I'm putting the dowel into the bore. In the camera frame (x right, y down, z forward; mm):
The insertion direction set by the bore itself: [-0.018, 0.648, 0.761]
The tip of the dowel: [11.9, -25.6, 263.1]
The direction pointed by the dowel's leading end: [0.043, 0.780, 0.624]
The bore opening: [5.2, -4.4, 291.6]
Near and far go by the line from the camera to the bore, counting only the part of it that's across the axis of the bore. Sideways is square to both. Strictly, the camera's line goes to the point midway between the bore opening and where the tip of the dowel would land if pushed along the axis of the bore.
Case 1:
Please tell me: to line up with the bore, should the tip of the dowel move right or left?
Left
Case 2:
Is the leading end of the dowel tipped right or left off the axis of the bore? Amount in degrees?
Right, 4°
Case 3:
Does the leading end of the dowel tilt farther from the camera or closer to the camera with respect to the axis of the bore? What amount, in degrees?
Closer, 11°
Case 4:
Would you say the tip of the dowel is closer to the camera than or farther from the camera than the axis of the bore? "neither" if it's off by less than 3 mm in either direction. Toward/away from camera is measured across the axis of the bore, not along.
neither
